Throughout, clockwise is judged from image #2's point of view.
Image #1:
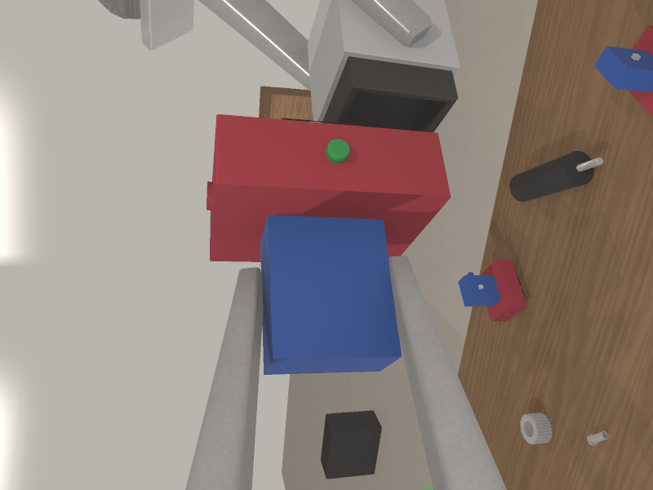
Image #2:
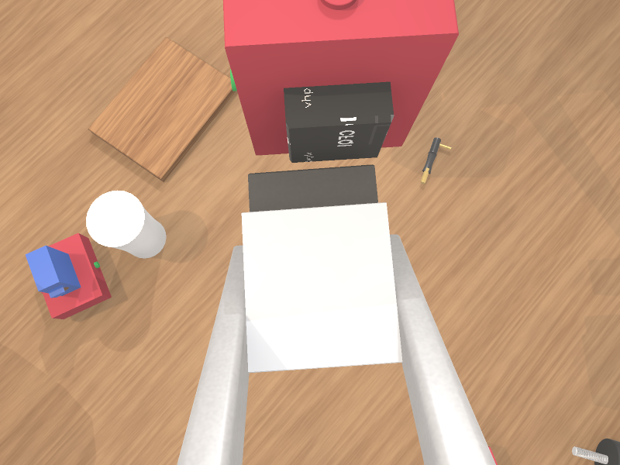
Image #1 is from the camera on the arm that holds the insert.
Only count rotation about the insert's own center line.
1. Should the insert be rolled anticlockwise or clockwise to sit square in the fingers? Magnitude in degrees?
clockwise, 14.6 deg
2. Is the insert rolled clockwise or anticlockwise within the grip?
anticlockwise
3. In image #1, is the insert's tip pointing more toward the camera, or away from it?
away
